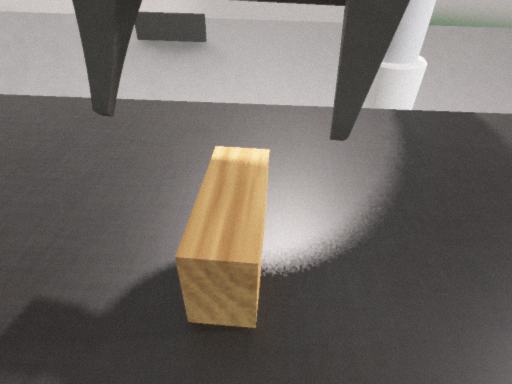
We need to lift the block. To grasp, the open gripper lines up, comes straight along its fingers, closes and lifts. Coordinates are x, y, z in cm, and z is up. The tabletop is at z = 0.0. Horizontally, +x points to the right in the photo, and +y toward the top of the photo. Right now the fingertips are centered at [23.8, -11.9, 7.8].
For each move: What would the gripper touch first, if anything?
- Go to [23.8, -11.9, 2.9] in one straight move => Nothing
